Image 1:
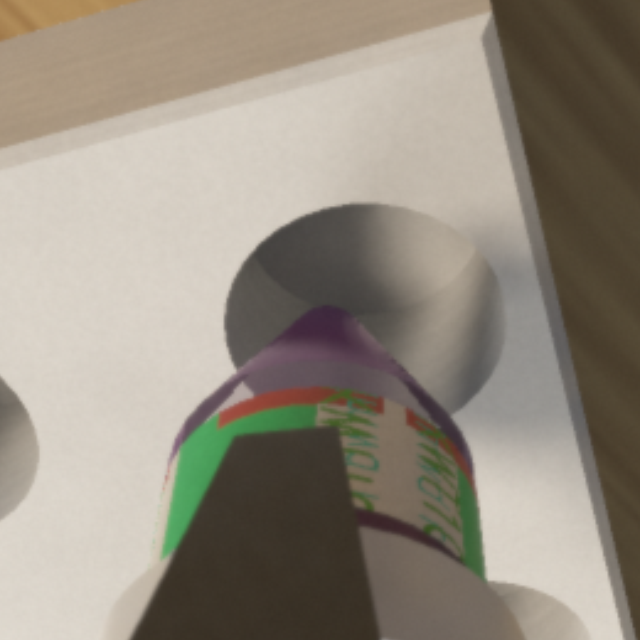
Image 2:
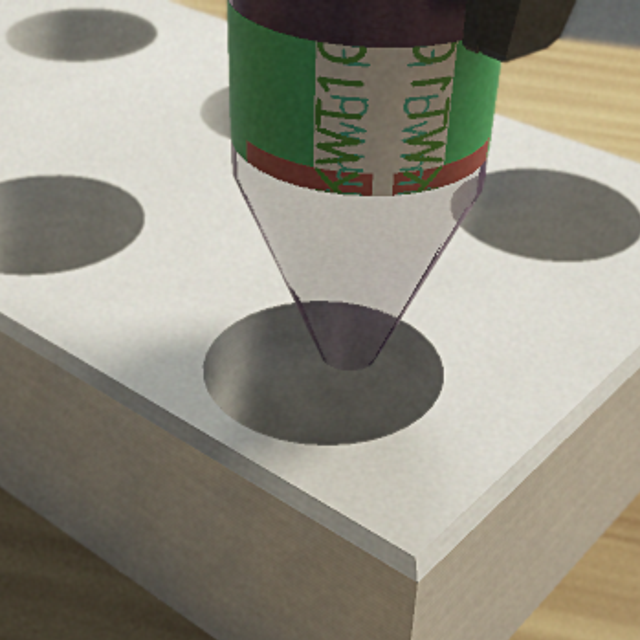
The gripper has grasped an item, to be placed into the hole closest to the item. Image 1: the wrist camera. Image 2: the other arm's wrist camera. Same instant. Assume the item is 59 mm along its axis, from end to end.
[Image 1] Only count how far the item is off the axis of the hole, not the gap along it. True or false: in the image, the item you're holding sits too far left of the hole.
True
